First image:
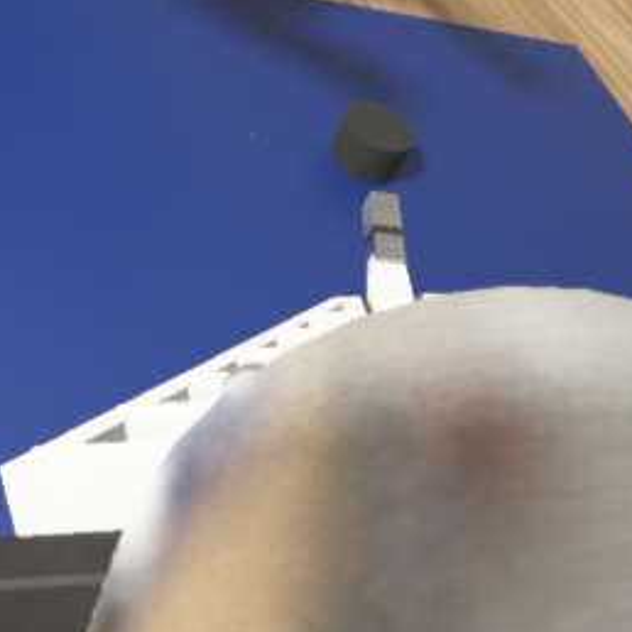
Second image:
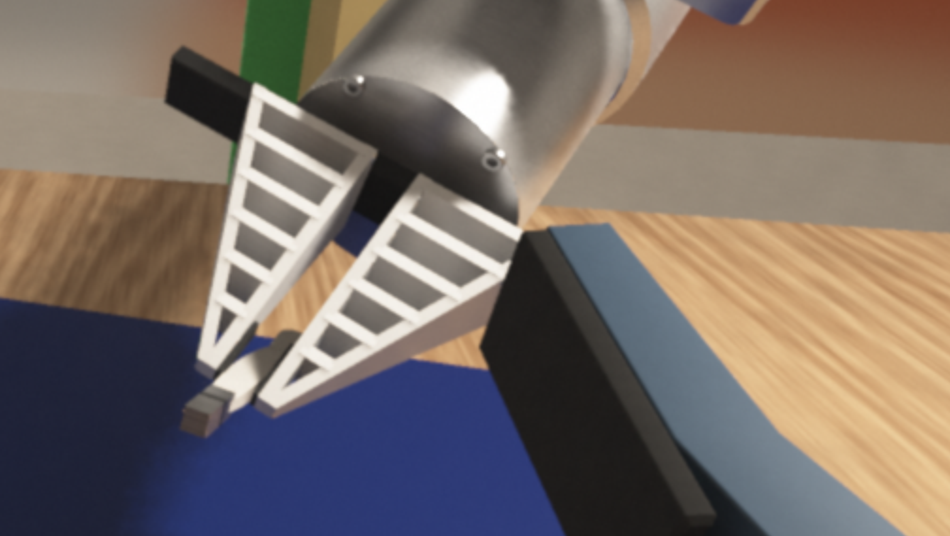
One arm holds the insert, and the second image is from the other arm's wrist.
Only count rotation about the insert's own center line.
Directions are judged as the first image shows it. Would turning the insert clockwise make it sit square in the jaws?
No

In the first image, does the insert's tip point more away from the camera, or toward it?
Away

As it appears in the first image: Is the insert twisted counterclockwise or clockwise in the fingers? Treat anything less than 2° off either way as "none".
Clockwise

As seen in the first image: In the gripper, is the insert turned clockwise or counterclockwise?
Clockwise
